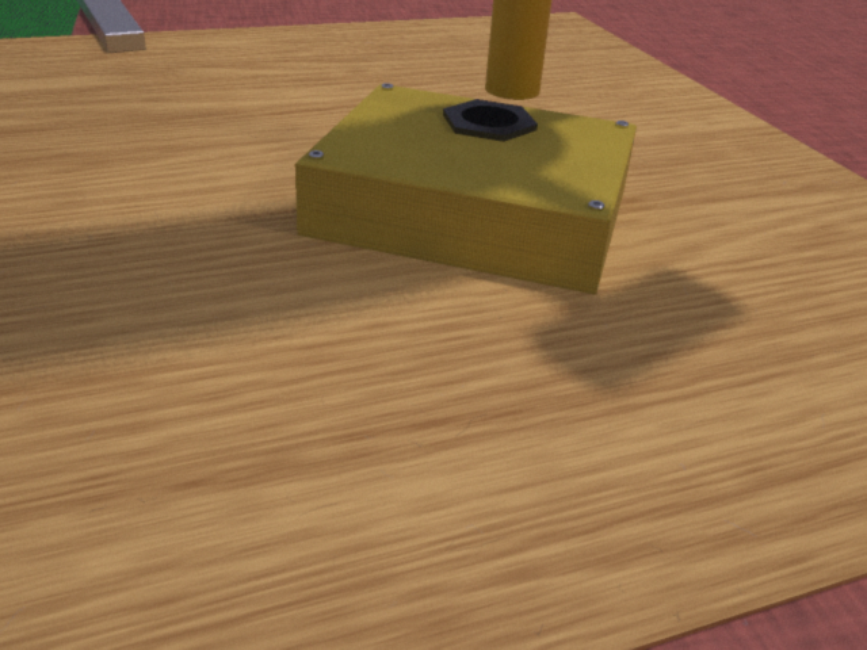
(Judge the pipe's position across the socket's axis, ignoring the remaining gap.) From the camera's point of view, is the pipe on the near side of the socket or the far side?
The far side.

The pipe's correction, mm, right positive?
-7.4 mm

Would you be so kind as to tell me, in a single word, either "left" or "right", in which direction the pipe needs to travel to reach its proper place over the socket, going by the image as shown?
left
